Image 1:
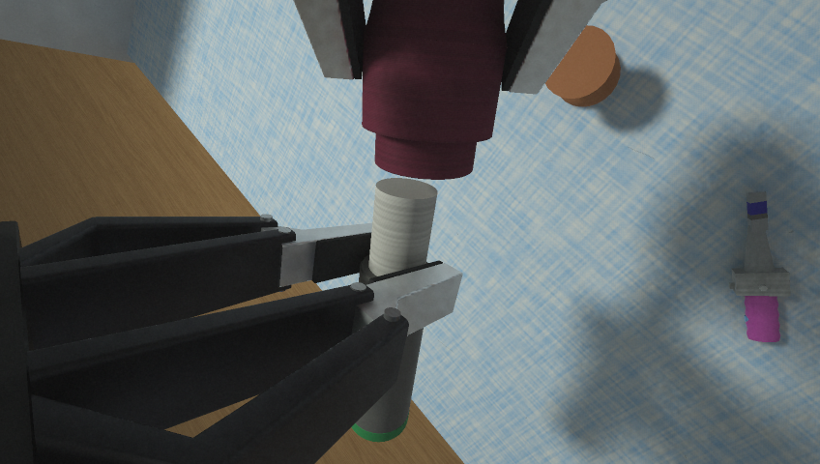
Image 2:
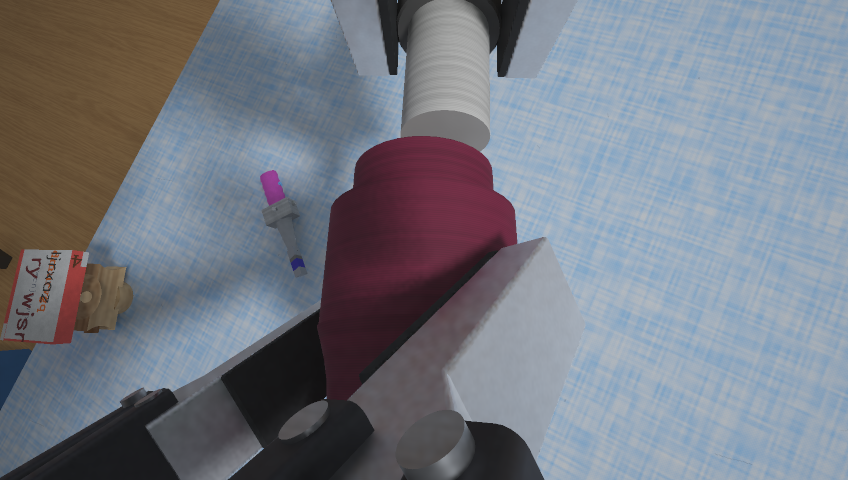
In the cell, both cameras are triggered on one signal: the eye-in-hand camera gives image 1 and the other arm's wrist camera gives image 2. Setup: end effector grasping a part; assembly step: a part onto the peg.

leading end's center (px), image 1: (423, 164)
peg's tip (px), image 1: (406, 187)
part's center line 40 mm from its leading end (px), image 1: (435, 38)
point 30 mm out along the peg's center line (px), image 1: (417, 104)
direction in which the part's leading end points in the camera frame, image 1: [-0.08, 0.90, 0.43]
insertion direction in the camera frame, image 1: [-0.13, 0.90, 0.42]
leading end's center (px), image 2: (423, 175)
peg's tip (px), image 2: (445, 138)
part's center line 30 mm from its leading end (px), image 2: (422, 291)
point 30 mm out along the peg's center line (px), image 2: (441, 248)
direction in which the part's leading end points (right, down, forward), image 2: [0.01, -0.94, 0.35]
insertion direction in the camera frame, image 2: [0.04, -0.95, 0.31]
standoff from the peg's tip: 10.2 mm
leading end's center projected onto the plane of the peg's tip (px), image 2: (425, 141)
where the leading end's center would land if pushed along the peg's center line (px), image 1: (419, 191)

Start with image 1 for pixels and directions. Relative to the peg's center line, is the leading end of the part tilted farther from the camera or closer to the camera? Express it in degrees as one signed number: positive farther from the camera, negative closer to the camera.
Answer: 0

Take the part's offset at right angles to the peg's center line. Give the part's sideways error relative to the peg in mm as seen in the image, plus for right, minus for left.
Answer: +5.0 mm

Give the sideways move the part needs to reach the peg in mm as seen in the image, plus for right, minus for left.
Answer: -5.0 mm

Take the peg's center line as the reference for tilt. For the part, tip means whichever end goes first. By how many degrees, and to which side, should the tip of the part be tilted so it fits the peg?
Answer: 3° to the left

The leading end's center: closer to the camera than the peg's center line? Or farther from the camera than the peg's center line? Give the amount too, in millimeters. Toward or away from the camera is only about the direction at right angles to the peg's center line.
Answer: closer, 2.2 mm

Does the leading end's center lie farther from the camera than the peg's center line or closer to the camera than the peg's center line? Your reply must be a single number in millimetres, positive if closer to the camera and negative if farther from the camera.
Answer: 2.2
